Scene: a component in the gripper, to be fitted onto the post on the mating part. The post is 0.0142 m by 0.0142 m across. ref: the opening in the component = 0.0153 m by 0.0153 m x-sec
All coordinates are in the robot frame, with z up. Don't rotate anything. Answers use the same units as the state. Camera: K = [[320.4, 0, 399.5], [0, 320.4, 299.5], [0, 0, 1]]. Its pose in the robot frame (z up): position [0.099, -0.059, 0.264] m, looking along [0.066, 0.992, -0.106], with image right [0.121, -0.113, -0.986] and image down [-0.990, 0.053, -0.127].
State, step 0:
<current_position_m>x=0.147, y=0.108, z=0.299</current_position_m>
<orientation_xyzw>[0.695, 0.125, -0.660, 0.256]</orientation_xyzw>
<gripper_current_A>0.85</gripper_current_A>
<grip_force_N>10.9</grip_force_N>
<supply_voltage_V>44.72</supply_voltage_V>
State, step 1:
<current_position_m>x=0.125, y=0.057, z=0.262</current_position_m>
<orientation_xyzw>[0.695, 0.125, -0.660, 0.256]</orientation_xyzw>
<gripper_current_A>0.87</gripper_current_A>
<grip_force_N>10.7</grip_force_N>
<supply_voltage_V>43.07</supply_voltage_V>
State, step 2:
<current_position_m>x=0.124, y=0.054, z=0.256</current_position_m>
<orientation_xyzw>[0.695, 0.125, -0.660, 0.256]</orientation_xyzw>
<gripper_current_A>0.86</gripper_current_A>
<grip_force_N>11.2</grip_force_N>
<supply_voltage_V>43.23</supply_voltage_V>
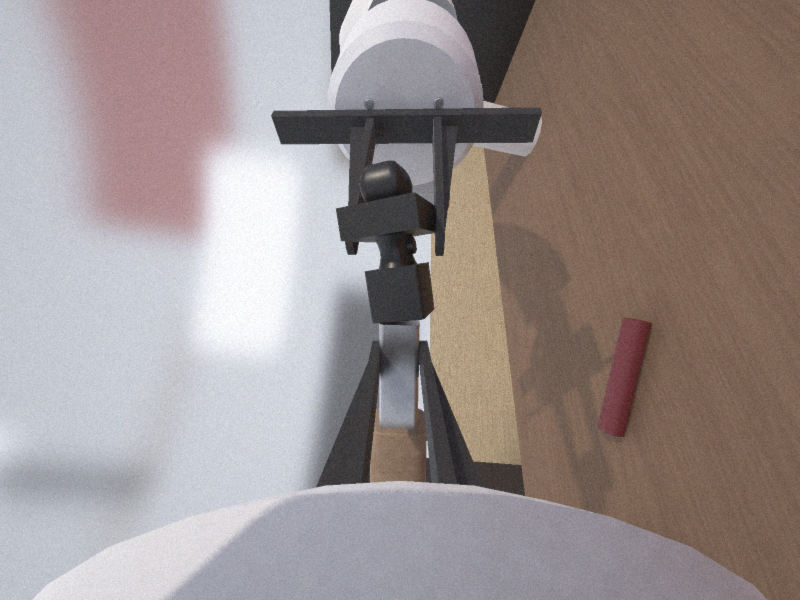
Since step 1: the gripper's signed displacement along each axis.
x=-0.001, y=-0.003, z=-0.006
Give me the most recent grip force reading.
11.2 N
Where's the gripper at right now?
x=0.124, y=0.054, z=0.256
